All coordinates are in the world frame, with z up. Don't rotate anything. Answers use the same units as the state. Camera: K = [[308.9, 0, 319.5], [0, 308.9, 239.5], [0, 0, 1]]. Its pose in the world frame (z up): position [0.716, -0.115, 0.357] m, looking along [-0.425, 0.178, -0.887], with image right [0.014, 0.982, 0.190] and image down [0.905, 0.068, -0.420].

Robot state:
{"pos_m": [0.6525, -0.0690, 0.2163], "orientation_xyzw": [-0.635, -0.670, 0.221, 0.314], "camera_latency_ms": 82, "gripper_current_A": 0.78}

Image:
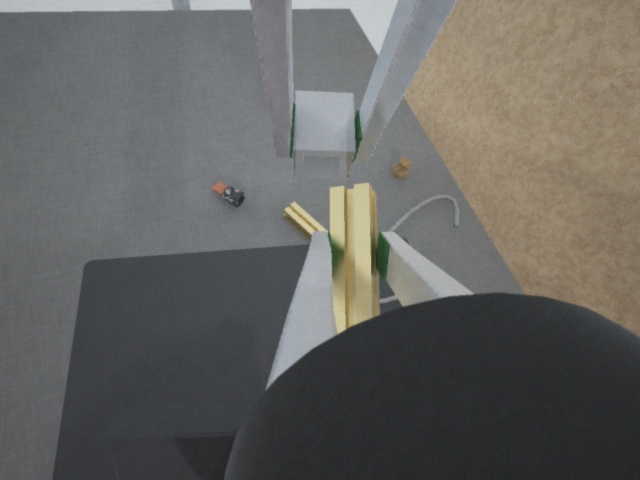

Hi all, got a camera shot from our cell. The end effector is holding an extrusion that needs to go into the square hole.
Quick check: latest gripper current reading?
0.78 A
